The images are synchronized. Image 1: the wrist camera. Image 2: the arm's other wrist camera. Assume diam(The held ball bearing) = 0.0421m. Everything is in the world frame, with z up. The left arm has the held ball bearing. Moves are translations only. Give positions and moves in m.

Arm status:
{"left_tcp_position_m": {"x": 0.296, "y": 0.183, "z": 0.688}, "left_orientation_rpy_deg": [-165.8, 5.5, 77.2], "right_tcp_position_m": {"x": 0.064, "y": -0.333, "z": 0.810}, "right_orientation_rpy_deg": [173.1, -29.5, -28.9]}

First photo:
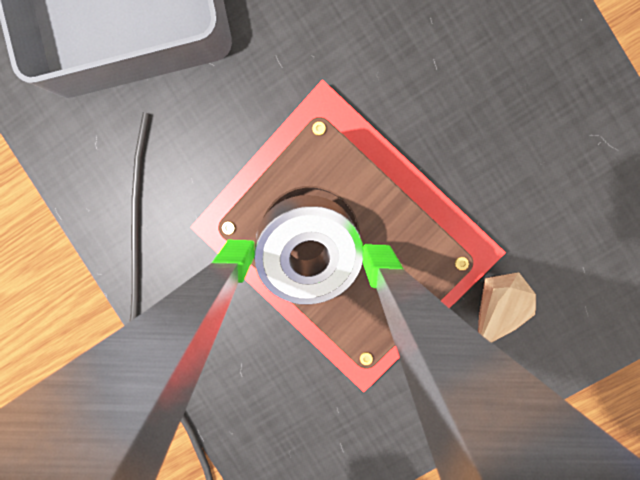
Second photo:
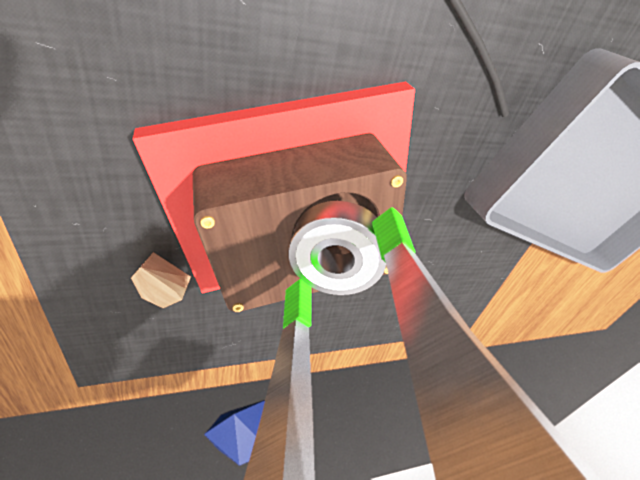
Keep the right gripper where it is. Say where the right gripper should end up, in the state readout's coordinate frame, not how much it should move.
{"x": 0.064, "y": -0.333, "z": 0.810}
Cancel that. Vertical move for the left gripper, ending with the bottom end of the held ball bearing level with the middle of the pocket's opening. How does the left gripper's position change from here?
{"x": 0.000, "y": 0.000, "z": -0.009}
